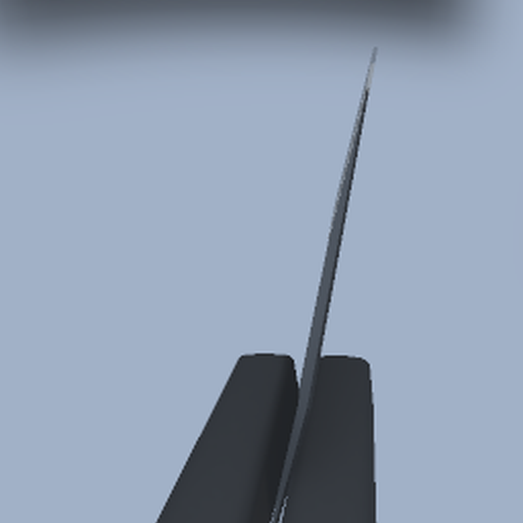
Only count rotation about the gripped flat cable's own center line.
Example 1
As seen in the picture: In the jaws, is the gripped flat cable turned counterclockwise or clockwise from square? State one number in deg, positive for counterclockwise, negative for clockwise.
-15.0

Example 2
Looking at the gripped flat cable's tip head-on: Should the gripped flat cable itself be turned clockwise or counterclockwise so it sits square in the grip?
Clockwise
